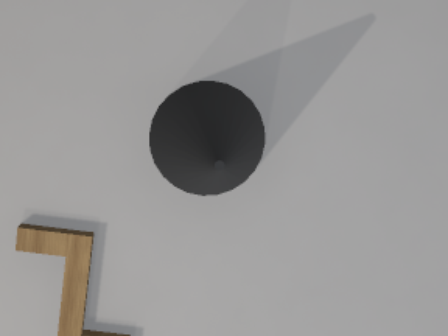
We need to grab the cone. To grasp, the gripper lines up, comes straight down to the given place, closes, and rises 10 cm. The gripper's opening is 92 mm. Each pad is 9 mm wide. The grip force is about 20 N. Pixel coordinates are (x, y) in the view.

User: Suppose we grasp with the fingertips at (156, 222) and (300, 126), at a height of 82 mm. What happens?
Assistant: It slips out as the fingers close.
